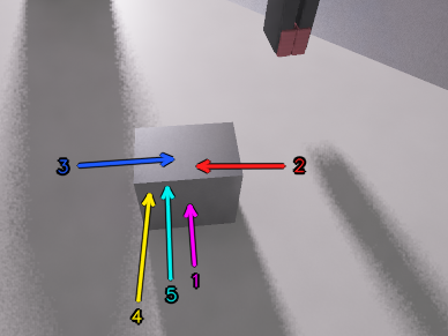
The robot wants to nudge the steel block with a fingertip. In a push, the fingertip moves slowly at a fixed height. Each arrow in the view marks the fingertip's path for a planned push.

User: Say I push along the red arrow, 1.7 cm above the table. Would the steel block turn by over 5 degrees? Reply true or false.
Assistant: true
